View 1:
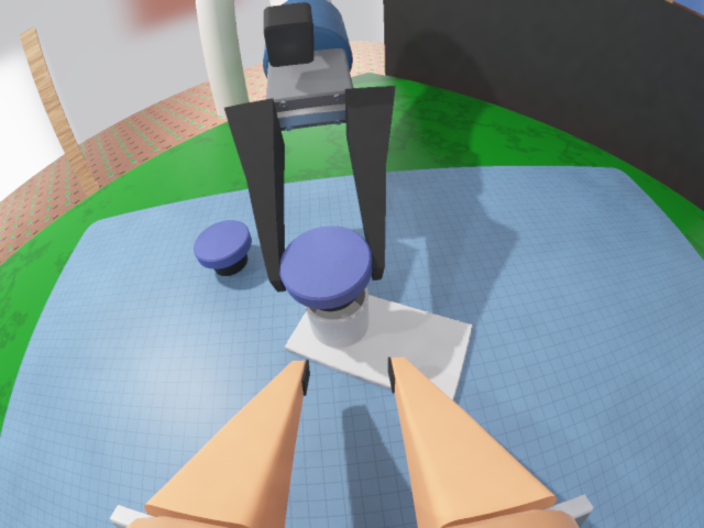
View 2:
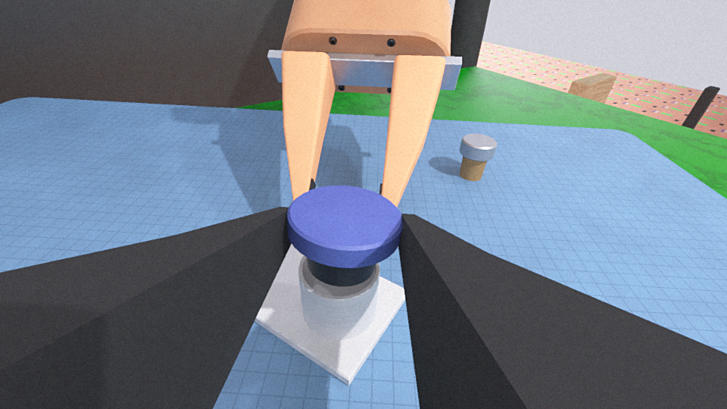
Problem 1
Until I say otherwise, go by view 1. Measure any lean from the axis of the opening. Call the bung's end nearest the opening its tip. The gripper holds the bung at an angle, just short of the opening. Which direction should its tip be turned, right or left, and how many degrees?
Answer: Left, 4 degrees
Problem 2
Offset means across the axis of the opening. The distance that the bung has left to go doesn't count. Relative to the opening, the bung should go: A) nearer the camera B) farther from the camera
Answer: A
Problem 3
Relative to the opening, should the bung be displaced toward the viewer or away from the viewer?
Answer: Toward the viewer
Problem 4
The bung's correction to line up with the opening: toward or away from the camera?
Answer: Toward
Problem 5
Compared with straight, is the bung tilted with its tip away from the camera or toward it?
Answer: It's tilted with its tip away from the camera.
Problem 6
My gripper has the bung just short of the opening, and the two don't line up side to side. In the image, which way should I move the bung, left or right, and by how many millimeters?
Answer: Right, 0.9 mm
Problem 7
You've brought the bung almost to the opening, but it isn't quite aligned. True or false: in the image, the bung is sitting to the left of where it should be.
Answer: True
